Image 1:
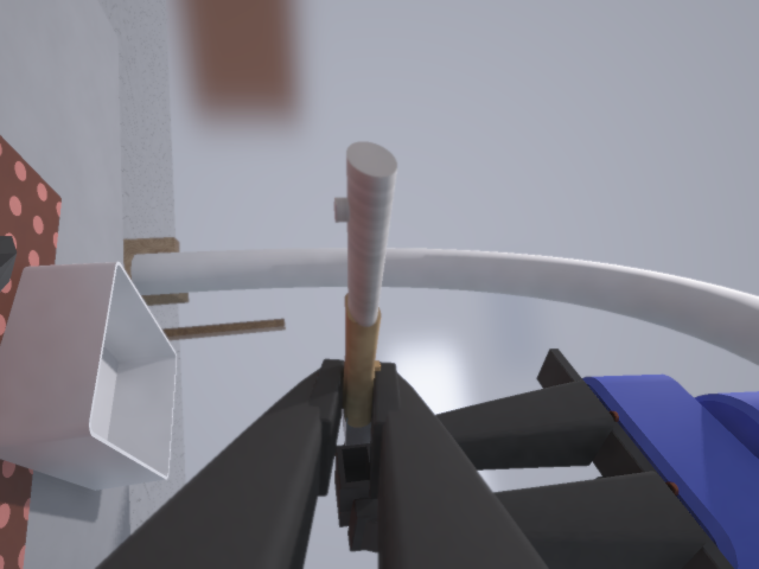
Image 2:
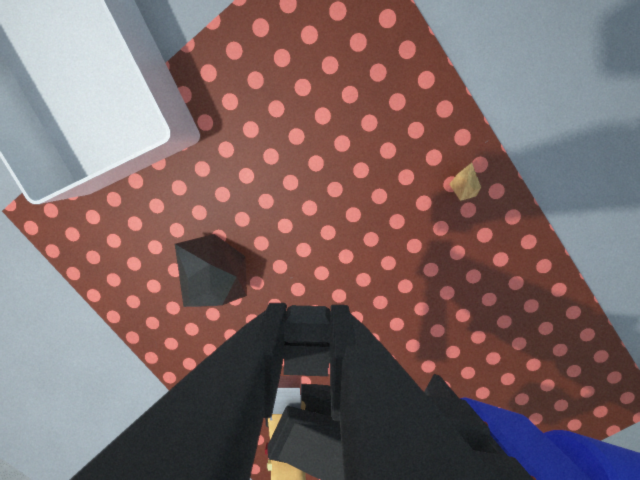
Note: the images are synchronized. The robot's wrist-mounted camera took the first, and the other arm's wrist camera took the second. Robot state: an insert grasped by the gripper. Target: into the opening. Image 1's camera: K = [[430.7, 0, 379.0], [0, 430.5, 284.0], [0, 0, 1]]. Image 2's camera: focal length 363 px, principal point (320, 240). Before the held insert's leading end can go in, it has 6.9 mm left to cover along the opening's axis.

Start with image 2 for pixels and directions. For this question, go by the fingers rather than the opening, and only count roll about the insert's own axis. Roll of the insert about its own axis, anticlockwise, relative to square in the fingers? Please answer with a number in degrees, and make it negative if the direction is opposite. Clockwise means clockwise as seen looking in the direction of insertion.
11.3
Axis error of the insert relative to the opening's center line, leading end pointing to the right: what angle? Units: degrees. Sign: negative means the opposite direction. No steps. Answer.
-2.2
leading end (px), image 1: (355, 430)
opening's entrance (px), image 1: (356, 463)
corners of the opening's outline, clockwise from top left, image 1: (341, 449), (366, 446), (372, 479), (345, 482)
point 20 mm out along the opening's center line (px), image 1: (359, 423)
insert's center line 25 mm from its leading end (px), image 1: (358, 378)
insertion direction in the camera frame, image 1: [-0.06, 0.85, 0.53]
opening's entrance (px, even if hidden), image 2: (306, 366)
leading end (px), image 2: (285, 381)
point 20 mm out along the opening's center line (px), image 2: (305, 409)
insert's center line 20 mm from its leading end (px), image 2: (286, 424)
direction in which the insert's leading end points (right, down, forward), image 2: [0.00, -0.97, -0.24]
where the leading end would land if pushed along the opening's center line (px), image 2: (285, 366)
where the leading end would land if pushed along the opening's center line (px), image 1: (354, 443)
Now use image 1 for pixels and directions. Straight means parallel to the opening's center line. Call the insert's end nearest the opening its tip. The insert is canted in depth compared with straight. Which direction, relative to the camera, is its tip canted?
Away from the camera
